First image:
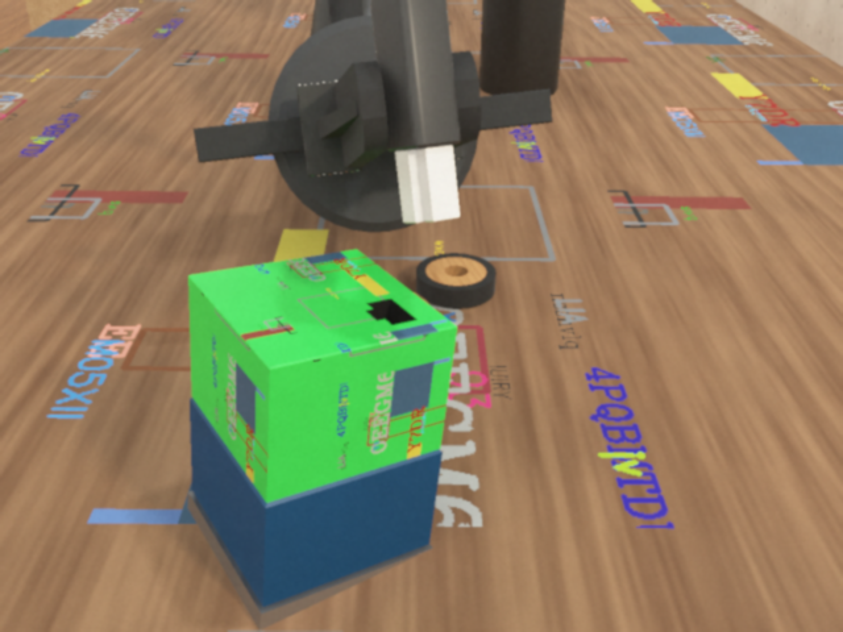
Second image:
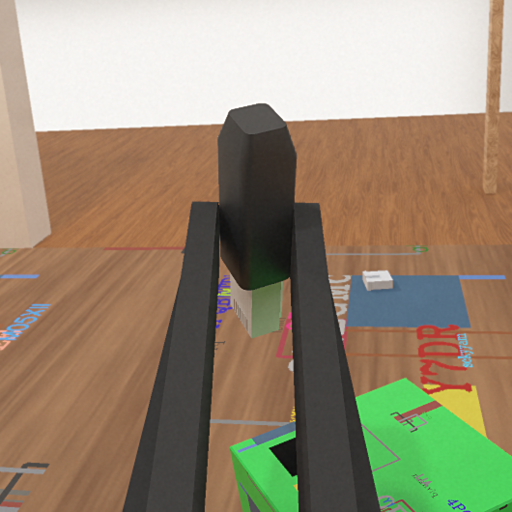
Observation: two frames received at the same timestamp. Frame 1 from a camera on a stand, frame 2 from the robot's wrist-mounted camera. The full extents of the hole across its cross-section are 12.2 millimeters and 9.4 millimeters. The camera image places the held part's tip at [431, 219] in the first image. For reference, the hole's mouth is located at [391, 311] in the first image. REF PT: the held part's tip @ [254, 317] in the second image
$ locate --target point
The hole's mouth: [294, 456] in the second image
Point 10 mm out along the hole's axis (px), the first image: [395, 273]
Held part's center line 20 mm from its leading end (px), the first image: [421, 123]
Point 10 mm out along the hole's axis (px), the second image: [288, 418]
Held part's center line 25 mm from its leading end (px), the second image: [255, 229]
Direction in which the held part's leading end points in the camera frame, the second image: [0.01, 0.77, 0.64]
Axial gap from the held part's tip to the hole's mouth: 28.7 mm
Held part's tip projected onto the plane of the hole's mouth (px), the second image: [273, 425]
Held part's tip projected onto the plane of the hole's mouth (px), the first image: [417, 337]

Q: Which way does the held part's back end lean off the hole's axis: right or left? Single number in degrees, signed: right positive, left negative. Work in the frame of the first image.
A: -13

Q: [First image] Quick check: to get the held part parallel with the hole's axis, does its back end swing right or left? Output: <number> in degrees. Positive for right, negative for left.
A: 13

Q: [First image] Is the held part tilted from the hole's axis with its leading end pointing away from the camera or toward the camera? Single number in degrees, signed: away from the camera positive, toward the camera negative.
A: -17

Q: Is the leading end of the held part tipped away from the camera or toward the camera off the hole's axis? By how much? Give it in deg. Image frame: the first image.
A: 17 degrees toward

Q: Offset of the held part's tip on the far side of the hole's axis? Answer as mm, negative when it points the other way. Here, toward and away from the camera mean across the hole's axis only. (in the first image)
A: -11.5

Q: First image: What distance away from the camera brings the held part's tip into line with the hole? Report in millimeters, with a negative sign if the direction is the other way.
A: 11.5

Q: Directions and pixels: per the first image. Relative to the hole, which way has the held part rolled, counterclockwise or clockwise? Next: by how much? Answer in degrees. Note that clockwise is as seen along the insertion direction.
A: 1 degree clockwise

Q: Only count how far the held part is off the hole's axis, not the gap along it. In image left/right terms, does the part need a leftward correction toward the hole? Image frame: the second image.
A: No

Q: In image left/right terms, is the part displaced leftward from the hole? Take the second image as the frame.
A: Yes

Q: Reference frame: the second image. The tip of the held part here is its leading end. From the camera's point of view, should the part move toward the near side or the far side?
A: Toward the near side.

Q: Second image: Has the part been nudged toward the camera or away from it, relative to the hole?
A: Away from it
